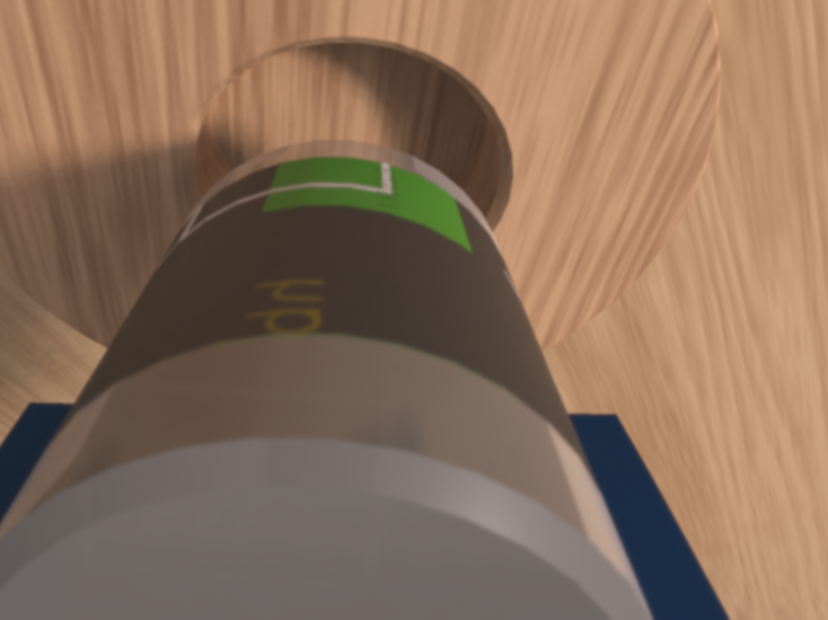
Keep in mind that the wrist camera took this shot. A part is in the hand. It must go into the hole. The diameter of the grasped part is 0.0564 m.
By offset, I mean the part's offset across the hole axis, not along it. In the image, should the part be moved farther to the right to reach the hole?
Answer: Yes
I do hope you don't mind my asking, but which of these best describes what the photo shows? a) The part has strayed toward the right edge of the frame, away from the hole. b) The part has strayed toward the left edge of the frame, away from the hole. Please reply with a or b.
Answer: b
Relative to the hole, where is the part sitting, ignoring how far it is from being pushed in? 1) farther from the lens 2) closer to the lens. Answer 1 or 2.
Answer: 1
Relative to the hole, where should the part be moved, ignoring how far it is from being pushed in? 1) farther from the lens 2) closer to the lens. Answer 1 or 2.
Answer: 2
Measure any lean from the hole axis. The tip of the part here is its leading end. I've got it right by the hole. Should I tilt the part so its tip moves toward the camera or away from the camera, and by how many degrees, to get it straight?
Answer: Tip toward the camera, 18°
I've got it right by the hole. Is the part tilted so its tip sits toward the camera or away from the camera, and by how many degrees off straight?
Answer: Tip away from the camera, 18°
